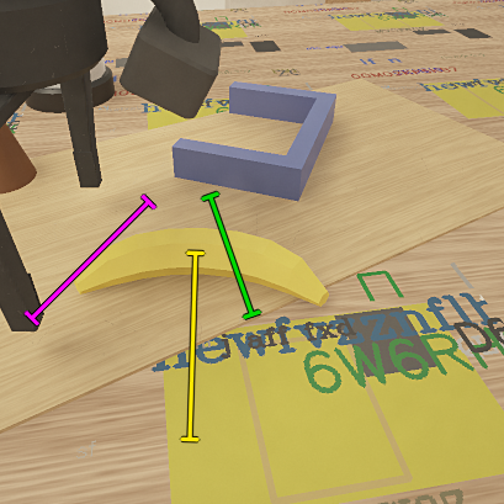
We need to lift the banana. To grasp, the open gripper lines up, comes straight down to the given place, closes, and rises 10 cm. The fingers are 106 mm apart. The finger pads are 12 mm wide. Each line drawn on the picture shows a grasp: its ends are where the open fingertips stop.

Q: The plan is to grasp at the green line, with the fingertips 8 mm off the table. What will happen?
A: It's held firmly, and lifts cleanly.
